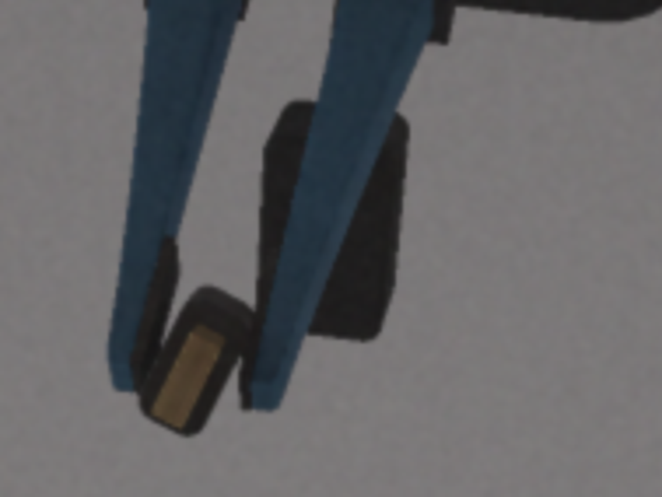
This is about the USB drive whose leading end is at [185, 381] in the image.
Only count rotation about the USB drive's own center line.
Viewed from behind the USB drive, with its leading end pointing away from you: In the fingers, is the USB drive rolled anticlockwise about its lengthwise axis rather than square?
yes
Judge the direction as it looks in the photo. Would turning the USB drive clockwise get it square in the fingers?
no
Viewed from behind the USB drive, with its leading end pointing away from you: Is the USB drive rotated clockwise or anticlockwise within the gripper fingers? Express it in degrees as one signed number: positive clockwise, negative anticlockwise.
-21
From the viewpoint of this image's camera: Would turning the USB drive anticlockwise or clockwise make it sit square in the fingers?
anticlockwise
